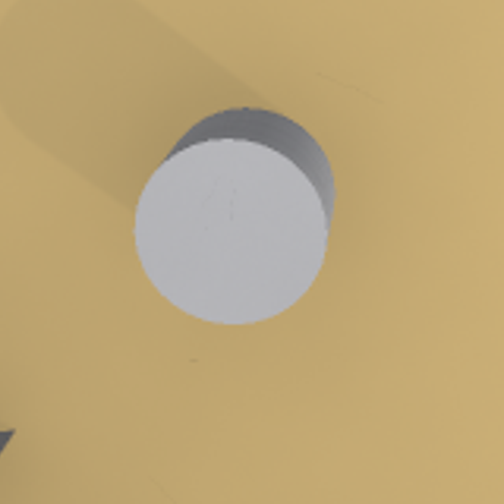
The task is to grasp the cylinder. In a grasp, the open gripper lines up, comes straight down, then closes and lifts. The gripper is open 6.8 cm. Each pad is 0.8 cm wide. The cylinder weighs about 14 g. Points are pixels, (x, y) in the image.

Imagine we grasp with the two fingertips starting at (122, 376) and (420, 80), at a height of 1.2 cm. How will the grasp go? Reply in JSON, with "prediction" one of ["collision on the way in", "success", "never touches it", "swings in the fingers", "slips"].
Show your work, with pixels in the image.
Way in: clear.
The fingers overlap it by 1.1 cm from their tips.
Width at the pads: 2.7 cm
Once gripped, the pads press on it about 10° from head-on.
Weight: about 14 g
Center of mass: (240, 211), 0.5 cm horizontally from the middle of where it's gripped
The pads can hold that.
Answer: {"prediction": "success"}
